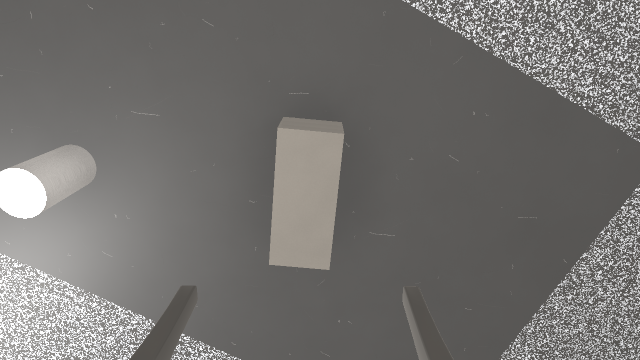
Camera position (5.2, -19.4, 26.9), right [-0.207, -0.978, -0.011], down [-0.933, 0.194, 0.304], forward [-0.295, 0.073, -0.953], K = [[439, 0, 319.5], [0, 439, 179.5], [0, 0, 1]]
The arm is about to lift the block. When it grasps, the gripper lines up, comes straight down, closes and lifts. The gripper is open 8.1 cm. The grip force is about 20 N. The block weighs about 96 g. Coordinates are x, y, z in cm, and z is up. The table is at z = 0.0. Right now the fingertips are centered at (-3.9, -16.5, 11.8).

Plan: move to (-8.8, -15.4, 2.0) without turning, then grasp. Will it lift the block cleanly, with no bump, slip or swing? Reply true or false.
false
